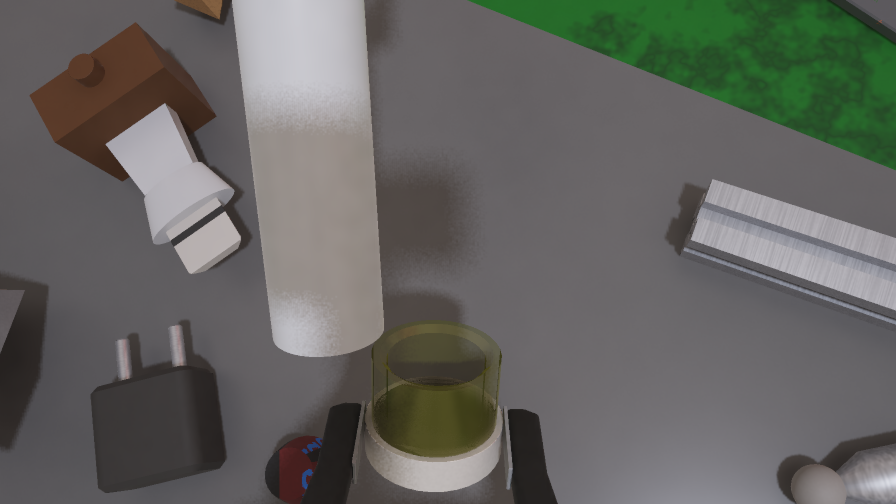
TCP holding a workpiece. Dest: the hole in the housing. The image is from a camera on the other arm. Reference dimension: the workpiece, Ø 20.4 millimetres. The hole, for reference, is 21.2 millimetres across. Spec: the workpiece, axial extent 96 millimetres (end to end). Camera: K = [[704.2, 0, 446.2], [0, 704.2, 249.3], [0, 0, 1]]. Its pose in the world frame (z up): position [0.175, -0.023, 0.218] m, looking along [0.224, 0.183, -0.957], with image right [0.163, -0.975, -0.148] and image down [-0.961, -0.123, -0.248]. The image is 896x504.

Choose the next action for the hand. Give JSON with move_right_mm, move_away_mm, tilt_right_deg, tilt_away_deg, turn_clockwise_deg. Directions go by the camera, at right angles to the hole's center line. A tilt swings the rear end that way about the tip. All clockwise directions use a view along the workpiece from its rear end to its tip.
{"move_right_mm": 21.2, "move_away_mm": 12.3, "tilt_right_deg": 3, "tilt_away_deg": -5, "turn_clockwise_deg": 0}
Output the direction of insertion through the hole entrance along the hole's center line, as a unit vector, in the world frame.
[-0.79, 0.00, -0.61]
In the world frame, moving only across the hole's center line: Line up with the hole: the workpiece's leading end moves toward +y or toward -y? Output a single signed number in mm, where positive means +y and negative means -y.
-16.7
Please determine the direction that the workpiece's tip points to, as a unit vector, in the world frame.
[-0.82, -0.08, -0.56]
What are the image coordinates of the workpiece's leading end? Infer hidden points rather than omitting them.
(329, 330)
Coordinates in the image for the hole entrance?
(436, 352)
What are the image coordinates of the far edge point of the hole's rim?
(433, 327)
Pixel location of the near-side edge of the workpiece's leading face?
(324, 356)
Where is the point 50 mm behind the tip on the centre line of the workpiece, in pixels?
(303, 51)
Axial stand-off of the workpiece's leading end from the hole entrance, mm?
12.8 mm
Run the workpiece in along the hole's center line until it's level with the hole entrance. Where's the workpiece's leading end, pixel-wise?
(331, 387)
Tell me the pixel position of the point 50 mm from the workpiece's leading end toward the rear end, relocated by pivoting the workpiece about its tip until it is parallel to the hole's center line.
(319, 53)
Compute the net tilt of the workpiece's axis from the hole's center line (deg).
6°
